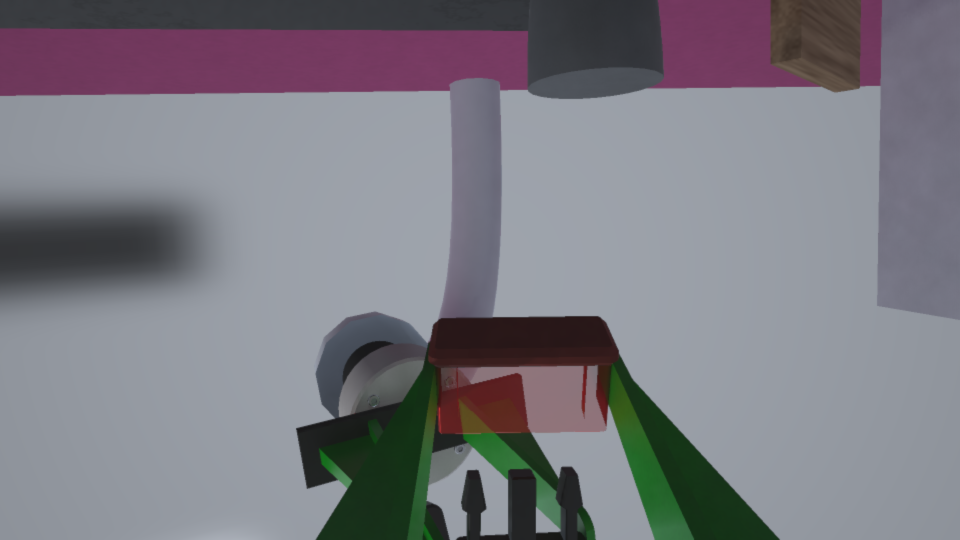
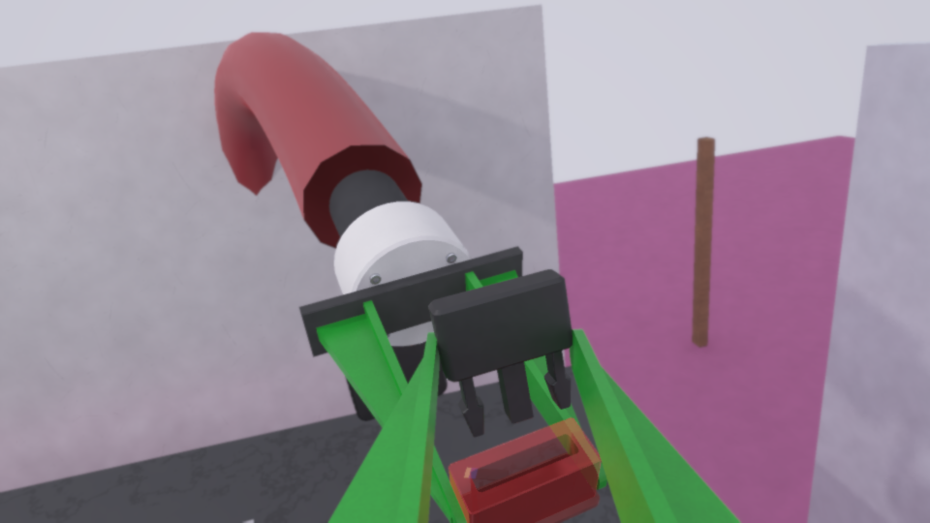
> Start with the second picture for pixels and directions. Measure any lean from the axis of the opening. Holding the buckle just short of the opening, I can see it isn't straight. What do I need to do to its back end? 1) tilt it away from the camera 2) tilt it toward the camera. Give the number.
2
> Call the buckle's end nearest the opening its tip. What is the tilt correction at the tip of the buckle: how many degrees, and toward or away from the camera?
17° away from the camera
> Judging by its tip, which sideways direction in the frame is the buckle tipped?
Right
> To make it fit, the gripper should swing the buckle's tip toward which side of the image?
Left
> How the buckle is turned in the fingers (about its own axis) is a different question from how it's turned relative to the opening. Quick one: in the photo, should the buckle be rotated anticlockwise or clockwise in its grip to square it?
It should be rotated clockwise in its grip.
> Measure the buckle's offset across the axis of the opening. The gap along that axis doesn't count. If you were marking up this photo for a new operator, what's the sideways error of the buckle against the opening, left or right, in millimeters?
Left, 2.2 mm
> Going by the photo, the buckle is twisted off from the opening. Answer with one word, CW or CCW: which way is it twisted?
CW
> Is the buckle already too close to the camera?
No
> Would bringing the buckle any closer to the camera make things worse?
No
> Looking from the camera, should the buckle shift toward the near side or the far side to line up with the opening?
Near side
